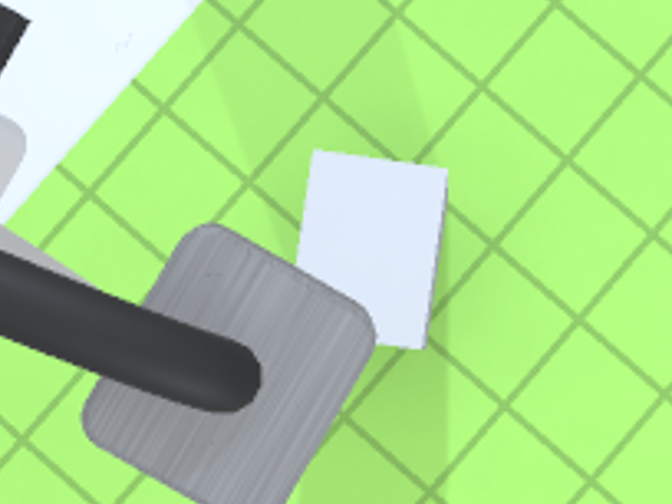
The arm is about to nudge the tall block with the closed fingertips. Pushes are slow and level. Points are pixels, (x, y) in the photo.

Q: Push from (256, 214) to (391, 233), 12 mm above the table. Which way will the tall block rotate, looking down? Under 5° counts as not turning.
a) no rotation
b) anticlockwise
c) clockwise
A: c
